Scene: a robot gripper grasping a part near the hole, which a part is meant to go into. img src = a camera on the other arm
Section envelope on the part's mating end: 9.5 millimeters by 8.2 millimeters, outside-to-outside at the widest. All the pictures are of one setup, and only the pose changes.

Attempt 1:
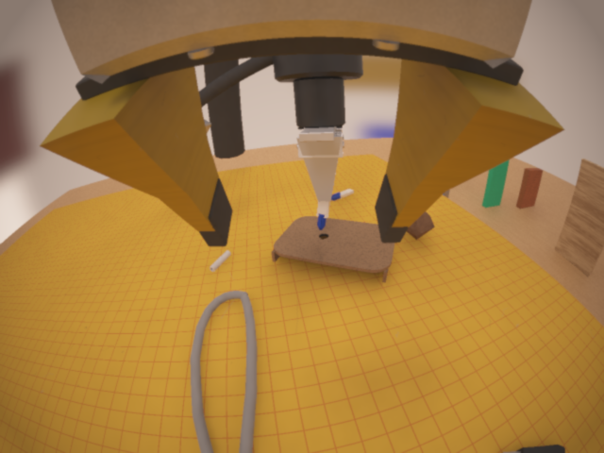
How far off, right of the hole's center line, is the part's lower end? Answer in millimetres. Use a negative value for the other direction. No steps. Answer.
-2.9

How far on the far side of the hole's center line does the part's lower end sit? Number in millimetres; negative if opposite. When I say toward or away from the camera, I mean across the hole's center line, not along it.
0.8

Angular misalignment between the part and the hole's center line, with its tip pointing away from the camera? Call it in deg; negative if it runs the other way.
-4
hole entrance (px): (323, 236)
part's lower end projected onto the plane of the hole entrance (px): (320, 235)

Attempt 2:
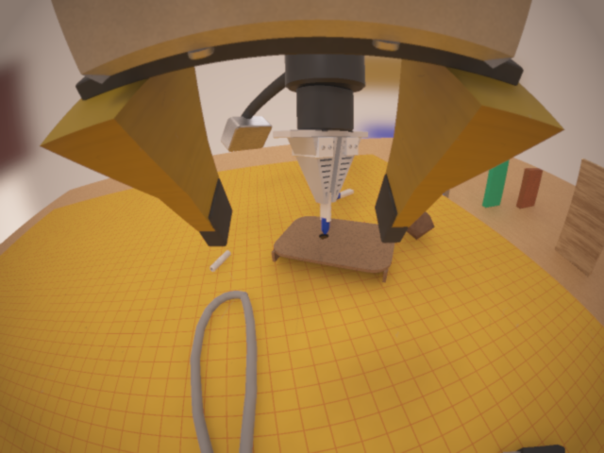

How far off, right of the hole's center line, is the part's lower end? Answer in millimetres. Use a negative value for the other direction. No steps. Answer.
1.6

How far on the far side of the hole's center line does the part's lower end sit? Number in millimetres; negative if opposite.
4.7

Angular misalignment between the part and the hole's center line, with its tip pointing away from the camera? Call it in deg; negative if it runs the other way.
-9
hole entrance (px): (323, 236)
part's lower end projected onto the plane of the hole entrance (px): (325, 233)

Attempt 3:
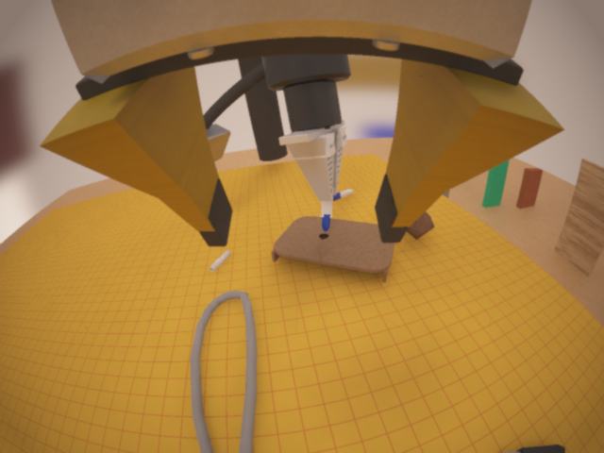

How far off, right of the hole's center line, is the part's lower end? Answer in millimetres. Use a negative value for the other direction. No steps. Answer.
1.6

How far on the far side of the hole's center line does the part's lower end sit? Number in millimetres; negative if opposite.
-0.6

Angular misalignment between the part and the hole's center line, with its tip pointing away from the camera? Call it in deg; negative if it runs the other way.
-18
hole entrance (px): (323, 236)
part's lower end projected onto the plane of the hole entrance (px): (325, 236)

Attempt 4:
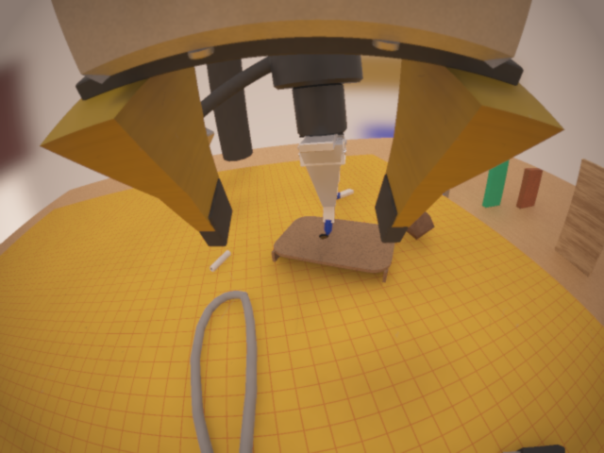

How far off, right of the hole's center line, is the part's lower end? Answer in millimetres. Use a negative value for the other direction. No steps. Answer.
4.0

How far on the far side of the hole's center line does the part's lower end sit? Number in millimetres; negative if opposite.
0.6

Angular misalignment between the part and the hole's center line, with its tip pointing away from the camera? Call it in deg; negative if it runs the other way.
-2
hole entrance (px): (323, 236)
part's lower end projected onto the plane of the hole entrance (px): (327, 235)

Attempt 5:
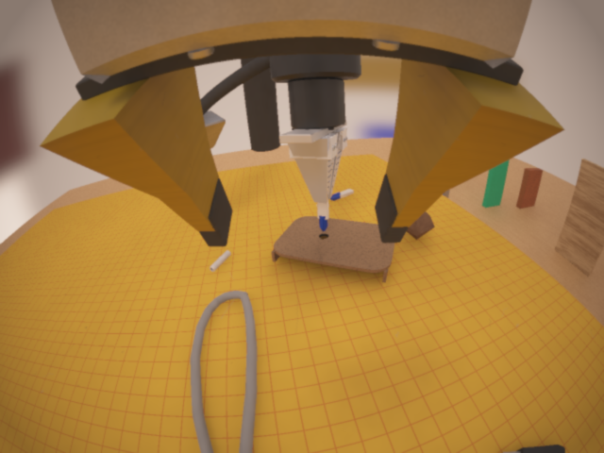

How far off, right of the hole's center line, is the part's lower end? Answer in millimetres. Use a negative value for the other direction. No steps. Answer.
0.0

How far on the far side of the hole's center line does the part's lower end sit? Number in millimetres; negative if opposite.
0.0

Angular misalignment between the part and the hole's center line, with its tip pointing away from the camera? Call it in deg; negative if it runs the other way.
0
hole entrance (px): (323, 236)
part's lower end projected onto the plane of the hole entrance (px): (323, 236)

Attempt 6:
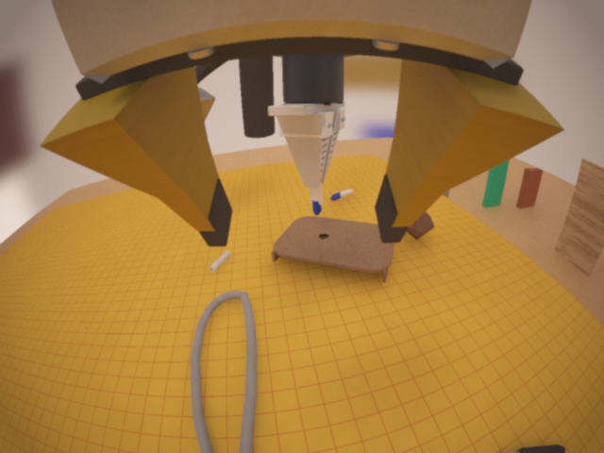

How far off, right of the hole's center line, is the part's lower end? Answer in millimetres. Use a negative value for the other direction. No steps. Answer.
-5.2

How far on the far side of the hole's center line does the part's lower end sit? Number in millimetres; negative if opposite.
-6.6

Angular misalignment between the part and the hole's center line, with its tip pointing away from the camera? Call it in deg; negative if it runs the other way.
14
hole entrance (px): (323, 236)
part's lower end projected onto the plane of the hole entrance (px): (318, 239)

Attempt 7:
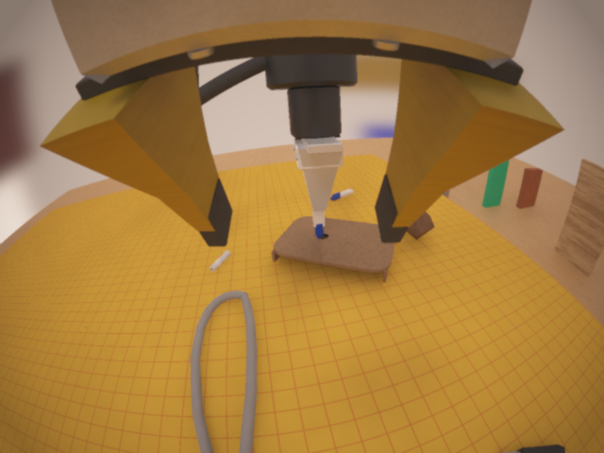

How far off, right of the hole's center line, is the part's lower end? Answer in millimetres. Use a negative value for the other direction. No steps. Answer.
-4.3

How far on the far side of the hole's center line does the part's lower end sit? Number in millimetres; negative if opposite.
-3.3

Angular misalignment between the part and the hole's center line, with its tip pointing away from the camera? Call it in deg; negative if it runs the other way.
0
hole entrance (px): (323, 236)
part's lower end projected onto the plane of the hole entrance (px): (319, 238)
